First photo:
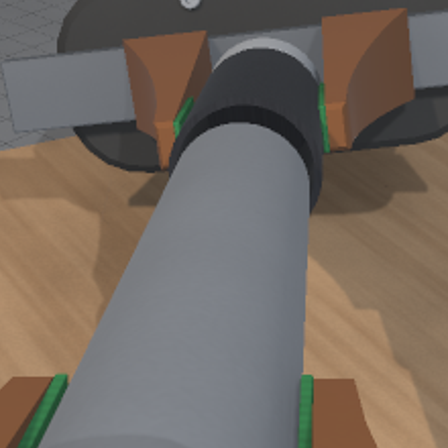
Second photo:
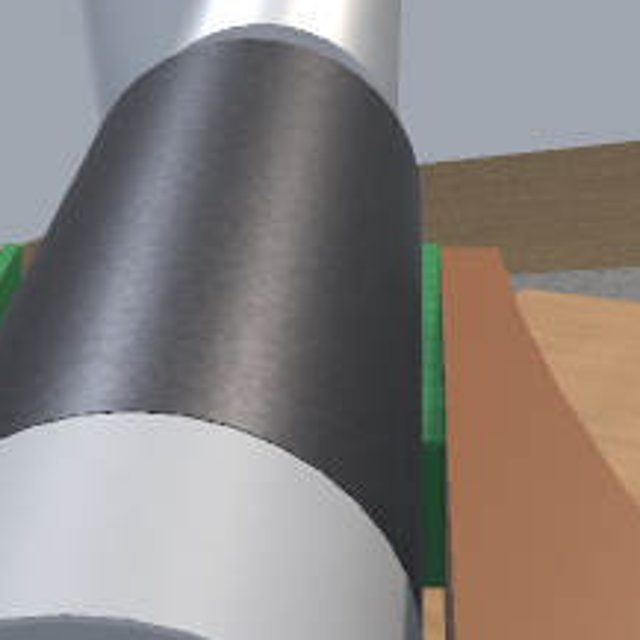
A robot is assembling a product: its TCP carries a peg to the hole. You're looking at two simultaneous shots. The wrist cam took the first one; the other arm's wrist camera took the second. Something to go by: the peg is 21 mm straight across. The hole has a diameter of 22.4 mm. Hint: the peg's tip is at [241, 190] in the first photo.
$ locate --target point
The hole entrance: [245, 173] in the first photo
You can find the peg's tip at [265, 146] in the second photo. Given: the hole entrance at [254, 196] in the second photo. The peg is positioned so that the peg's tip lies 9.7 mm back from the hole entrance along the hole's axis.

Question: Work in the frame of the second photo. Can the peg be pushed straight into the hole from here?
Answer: Yes. It's lined up and straight, so push it straight in.
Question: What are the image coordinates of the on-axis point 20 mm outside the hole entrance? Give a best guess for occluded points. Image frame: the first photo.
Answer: [236, 209]
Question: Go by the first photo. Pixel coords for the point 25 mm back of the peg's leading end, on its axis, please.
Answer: [228, 242]
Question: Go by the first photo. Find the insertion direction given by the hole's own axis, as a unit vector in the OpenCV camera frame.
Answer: [0.01, -0.30, 0.95]
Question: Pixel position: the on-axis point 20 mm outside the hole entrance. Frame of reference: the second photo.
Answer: [276, 101]
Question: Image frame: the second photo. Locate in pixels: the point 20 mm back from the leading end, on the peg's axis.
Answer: [285, 65]
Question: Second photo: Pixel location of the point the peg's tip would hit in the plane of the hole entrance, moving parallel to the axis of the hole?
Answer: [254, 196]
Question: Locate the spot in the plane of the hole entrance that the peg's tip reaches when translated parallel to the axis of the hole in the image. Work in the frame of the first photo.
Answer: [245, 173]
